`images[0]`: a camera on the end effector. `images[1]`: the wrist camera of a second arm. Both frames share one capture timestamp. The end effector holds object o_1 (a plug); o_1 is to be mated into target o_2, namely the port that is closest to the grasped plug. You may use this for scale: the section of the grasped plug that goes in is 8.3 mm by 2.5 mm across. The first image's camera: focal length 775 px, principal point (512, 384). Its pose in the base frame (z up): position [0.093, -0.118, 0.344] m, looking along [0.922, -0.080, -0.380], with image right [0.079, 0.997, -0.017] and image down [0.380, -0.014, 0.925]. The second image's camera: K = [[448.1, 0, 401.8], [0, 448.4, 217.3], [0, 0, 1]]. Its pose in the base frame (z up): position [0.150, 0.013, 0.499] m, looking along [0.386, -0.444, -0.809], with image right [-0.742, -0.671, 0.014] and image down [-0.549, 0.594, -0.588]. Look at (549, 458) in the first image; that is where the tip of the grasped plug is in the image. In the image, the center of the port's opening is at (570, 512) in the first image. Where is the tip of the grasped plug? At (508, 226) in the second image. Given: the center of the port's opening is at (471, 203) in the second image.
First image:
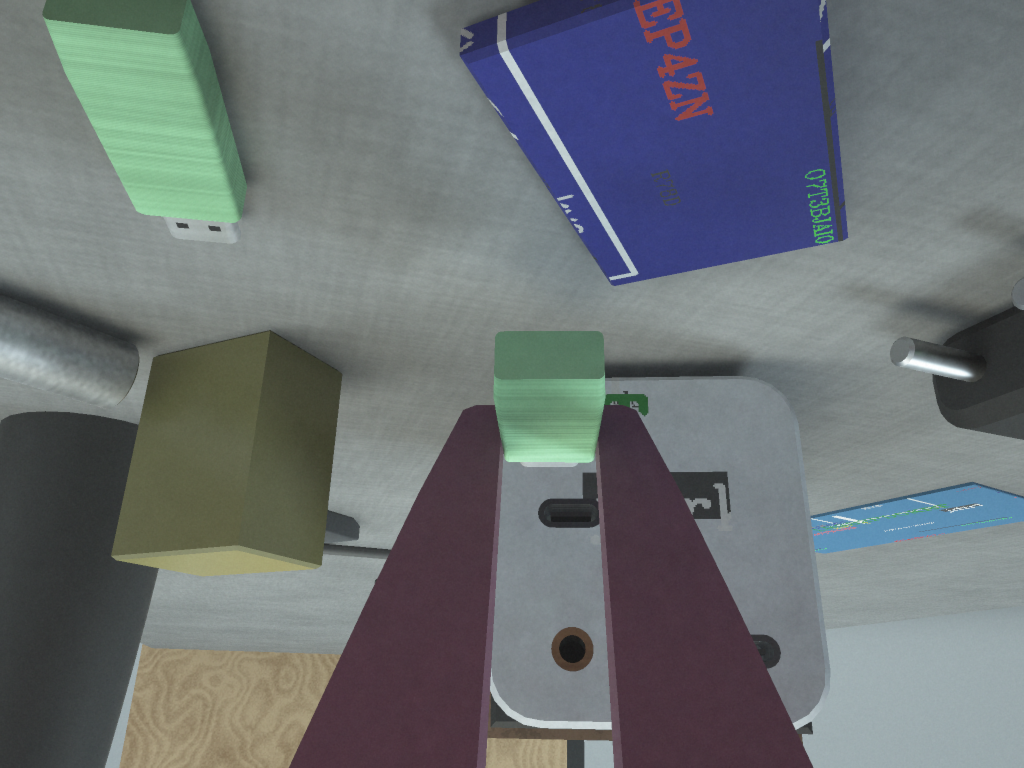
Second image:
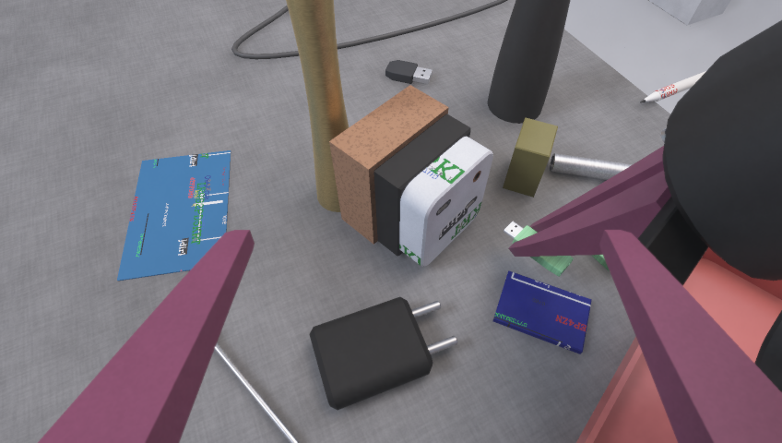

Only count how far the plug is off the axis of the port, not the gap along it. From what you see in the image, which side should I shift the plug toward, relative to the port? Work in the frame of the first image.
The right

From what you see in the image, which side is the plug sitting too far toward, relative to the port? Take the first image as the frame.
The left

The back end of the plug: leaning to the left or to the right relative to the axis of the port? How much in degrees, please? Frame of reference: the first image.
Right, 2.0°

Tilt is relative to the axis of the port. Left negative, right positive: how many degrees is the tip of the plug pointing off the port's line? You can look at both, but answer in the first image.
-2.0°

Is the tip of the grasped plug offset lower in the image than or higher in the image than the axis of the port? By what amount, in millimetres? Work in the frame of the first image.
Higher, 3 mm

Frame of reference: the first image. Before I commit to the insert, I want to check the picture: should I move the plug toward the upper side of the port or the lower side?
Move it toward the lower side in the picture.

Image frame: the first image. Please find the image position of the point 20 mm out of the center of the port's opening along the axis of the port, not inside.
(569, 480)

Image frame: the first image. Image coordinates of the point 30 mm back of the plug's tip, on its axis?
(549, 372)

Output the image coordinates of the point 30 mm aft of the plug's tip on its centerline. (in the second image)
(558, 262)

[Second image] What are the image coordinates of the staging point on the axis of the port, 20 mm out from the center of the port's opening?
(502, 224)

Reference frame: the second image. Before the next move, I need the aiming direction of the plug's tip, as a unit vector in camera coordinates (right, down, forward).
[-0.72, -0.57, 0.40]

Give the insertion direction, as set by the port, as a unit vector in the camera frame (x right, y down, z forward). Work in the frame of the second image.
[-0.74, -0.55, 0.39]

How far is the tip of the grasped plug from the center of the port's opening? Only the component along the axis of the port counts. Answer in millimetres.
22 mm

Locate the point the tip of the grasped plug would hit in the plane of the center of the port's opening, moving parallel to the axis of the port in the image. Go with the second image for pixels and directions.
(473, 203)

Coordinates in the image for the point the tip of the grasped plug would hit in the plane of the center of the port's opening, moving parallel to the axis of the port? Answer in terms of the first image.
(553, 497)

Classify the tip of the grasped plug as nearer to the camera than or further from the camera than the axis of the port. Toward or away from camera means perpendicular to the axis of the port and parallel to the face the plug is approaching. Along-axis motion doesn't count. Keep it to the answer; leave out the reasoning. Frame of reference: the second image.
Further

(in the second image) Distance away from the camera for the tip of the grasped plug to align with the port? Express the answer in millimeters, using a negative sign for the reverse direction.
-4
